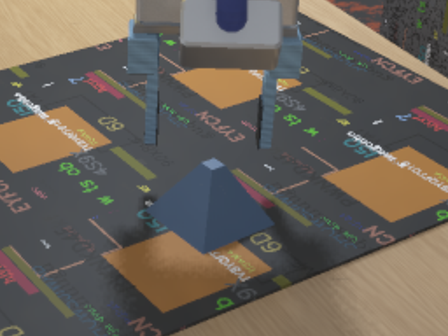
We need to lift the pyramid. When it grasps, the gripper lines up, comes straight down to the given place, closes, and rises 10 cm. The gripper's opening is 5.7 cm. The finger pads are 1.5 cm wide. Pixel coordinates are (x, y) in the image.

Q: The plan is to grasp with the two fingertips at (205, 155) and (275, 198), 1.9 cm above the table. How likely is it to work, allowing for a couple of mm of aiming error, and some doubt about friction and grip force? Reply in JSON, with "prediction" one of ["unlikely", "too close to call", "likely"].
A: {"prediction": "too close to call"}
